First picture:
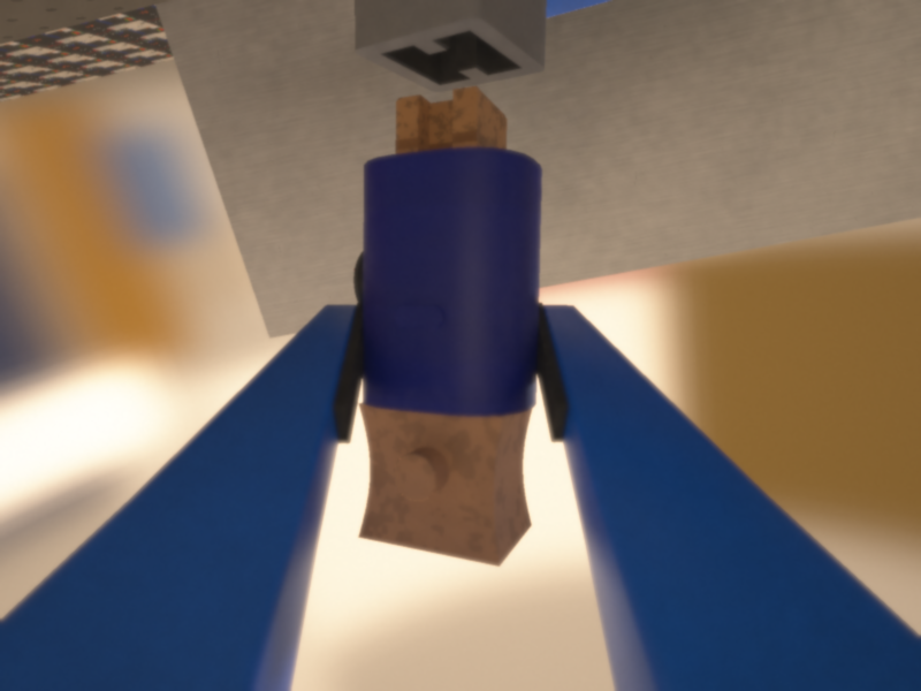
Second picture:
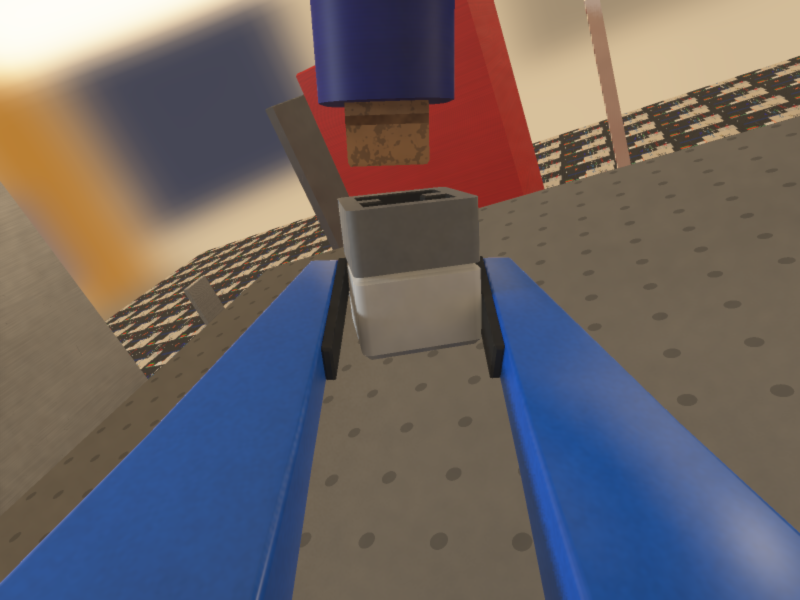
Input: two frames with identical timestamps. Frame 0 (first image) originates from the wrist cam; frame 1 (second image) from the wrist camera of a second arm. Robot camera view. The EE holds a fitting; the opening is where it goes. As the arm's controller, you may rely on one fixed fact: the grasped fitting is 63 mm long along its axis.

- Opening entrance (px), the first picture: [453, 61]
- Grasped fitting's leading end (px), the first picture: [453, 106]
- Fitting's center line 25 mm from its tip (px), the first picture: [451, 280]
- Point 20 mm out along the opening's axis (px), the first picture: [451, 206]
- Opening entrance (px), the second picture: [401, 197]
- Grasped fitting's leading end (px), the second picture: [388, 162]
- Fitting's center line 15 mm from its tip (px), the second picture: [384, 60]
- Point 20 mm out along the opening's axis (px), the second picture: [390, 63]
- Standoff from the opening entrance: 6 mm
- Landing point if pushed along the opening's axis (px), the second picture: [391, 197]
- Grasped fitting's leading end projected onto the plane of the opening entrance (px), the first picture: [454, 65]
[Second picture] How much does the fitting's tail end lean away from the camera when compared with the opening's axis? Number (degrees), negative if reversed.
-1
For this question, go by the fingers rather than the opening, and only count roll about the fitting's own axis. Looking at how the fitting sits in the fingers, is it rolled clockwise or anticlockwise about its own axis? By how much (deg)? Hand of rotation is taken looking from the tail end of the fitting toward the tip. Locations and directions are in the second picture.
Anticlockwise, 25 degrees
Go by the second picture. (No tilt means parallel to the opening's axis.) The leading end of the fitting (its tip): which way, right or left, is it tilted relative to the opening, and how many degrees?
Left, 3°
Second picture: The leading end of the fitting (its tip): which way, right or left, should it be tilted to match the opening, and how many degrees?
Right, 3°
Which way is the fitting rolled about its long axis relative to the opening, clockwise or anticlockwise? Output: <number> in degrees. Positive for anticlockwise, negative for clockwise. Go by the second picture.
-9
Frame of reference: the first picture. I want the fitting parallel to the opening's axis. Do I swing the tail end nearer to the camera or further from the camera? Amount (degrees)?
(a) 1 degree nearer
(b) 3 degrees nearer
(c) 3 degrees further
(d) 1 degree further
c
